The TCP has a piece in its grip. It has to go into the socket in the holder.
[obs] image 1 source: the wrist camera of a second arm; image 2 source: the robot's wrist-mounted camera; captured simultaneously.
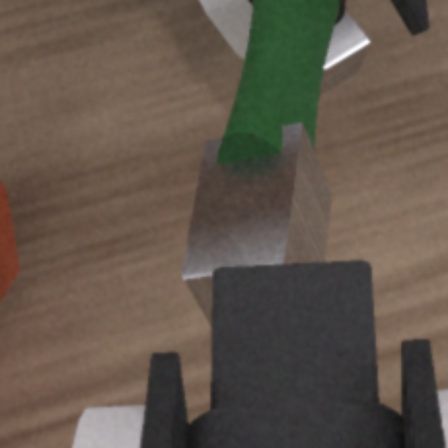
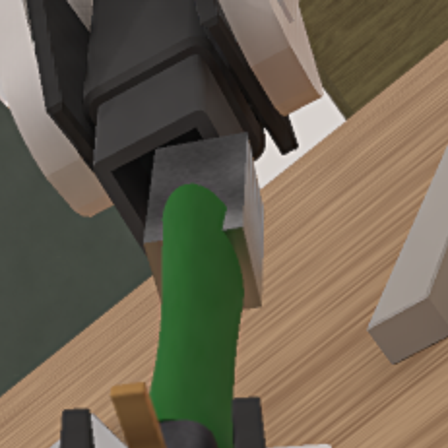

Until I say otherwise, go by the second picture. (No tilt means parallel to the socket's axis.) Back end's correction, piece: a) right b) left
a

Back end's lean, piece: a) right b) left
b

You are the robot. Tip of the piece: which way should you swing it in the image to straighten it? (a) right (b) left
b

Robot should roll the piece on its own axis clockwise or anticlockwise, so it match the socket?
anticlockwise

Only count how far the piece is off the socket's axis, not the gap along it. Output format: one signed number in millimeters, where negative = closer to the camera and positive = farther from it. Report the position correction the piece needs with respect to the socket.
1.3

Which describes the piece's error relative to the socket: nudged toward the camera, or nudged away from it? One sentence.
It's nudged toward the camera.

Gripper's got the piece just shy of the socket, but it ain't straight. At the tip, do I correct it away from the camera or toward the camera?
Away

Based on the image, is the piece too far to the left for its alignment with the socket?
No

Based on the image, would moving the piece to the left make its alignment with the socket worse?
No
